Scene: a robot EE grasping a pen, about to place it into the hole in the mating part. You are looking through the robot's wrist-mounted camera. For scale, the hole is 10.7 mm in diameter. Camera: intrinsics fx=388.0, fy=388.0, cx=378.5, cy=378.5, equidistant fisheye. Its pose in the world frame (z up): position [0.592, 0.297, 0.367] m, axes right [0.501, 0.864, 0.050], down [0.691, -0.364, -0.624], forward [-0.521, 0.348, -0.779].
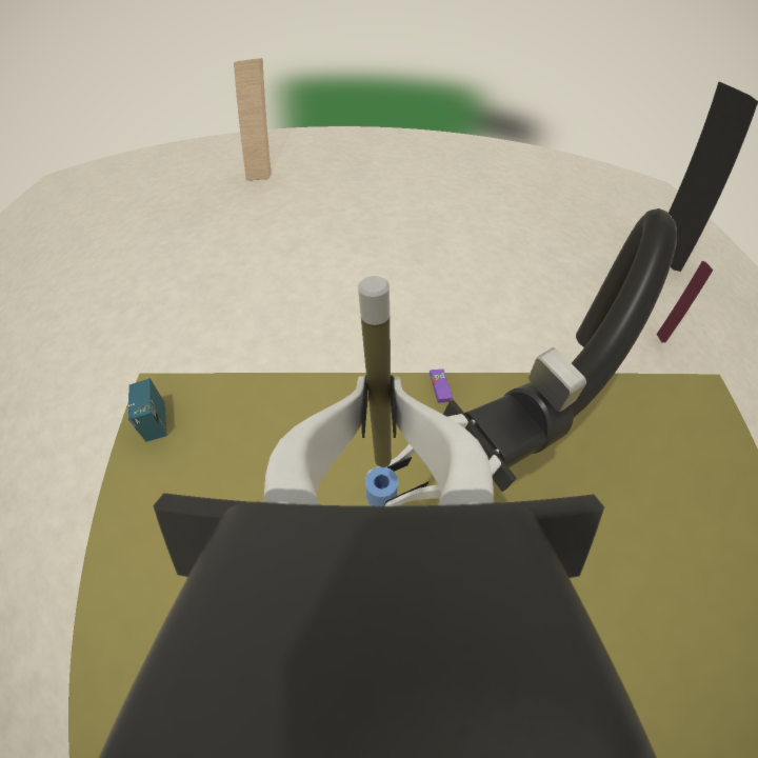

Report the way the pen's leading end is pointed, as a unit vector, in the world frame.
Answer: [-0.01, 0.10, -1.00]

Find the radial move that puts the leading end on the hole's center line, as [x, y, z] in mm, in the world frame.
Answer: [-2.1, 0.2, 0.0]

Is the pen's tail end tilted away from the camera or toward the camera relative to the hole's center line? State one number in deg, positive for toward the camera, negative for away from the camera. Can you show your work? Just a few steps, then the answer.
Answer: Leading end at (383, 467)
50 mm back along its center line: (381, 431)
If it were straight, that would be at (384, 428)
The difference has a component of 3.0 px toward the camera
At about 1.65 px/mm, that's 3.0 / 1.65 = 1.8 mm
Its tail end leans asin(1.8 / 50) = 2° that way, so its leading end points away from the camera
Final answer: 2

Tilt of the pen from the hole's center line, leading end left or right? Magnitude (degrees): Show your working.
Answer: Leading end at (383, 467)
50 mm back along its center line: (381, 431)
If it were straight, that would be at (384, 428)
The difference has a component of 3.0 px left
At about 1.91 px/mm, that's 3.0 / 1.91 = 1.6 mm
Its tail end leans asin(1.6 / 50) = 2° that way, so its leading end points right
Final answer: right, 2°

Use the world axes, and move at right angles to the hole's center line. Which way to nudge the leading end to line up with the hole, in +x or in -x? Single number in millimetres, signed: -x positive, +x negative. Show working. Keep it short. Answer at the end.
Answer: Move right ≈ -0.9 mm, along [0.52, 0.85, 0.05]
Move away from the camera ≈ 1.9 mm, along [-0.85, 0.52, 0.02]
x: -0.9 × 0.52 + 1.9 × -0.85 = -2.1 mm
Final answer: 2.1

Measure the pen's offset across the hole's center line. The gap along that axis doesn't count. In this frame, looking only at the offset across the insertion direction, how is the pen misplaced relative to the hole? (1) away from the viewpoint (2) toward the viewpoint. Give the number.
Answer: 2

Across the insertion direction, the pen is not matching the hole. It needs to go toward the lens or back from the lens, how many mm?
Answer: Back from the lens, 1.9 mm.

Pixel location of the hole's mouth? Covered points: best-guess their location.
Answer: (381, 481)

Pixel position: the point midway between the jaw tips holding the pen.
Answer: (379, 388)

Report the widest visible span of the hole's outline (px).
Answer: 15 px

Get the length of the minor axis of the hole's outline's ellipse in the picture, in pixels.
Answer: 14 px

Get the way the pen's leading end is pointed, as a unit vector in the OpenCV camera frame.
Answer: [0.03, 0.58, 0.81]

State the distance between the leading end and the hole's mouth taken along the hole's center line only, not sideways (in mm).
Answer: 28.2 mm
